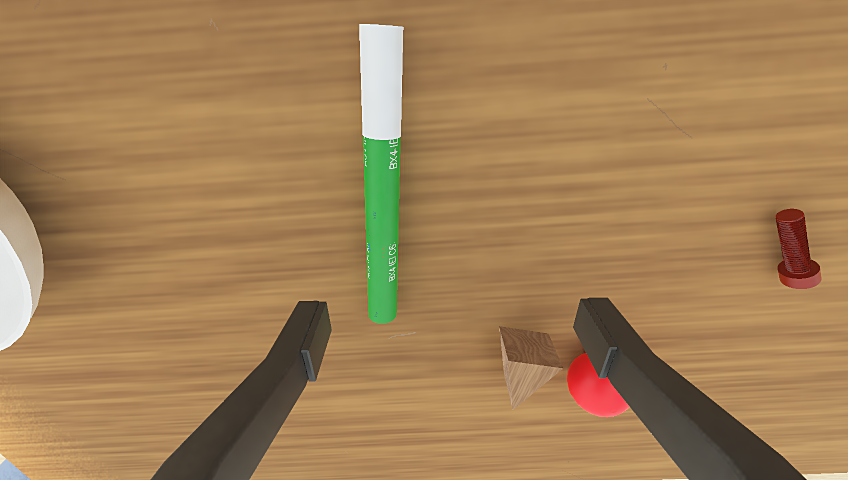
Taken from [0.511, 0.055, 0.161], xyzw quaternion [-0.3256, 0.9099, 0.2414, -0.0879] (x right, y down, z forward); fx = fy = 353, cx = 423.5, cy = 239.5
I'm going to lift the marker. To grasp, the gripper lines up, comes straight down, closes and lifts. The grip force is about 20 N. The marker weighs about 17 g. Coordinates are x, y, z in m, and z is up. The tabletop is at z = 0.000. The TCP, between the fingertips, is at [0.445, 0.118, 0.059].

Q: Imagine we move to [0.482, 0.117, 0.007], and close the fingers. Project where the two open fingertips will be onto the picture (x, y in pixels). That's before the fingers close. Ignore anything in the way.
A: [288, 201] and [486, 198]

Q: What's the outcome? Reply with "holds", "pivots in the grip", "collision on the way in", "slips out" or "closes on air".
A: holds

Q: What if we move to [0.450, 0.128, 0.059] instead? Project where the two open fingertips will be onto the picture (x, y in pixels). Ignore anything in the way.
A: [304, 324] and [547, 322]

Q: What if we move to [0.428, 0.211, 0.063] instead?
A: [255, 452] and [446, 450]
